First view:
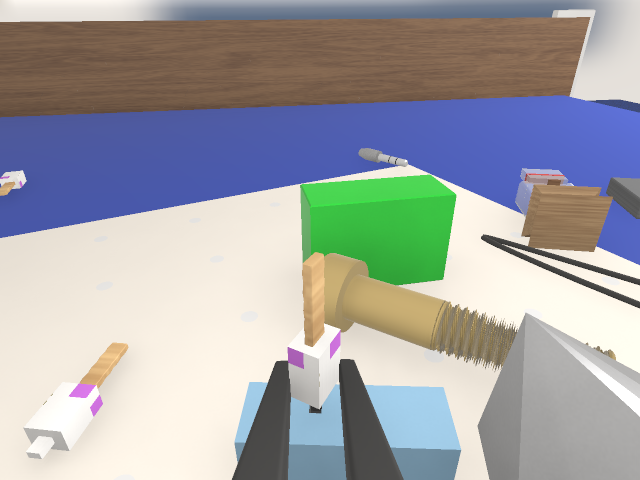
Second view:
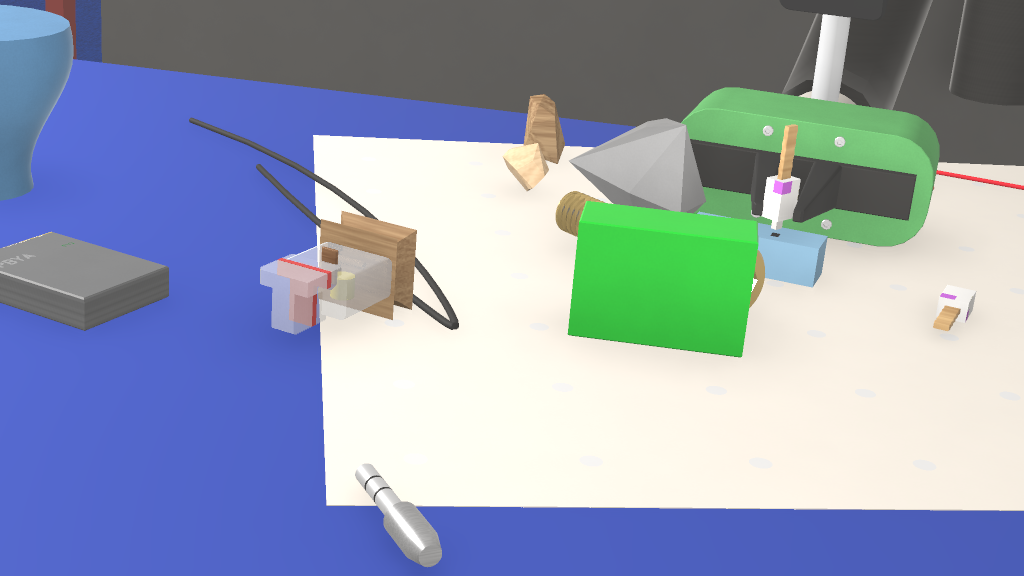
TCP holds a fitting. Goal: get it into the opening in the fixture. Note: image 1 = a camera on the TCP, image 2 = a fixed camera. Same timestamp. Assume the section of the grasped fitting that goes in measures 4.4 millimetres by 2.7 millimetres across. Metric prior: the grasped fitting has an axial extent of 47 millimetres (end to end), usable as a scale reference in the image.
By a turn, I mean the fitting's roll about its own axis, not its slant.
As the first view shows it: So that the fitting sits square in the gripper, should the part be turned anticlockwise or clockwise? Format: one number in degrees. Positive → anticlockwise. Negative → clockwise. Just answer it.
30

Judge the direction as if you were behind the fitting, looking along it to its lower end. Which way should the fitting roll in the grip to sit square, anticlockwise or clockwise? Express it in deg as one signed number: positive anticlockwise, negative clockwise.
30

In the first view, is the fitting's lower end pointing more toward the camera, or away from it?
Away
